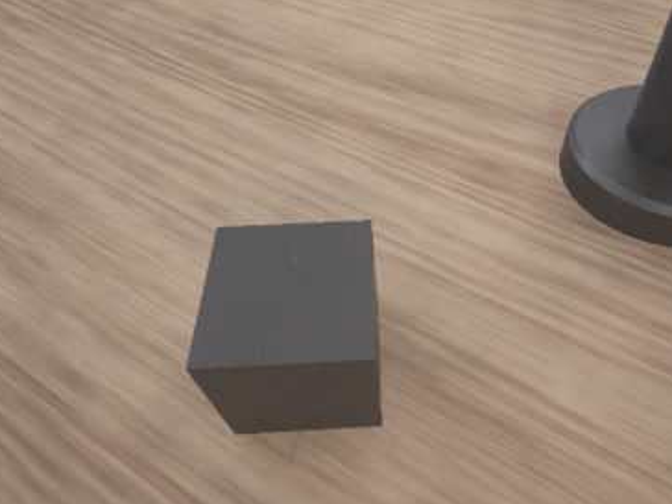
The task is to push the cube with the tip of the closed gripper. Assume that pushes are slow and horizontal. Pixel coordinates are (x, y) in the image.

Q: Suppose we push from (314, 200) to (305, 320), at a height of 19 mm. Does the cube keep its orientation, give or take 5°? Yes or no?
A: Yes
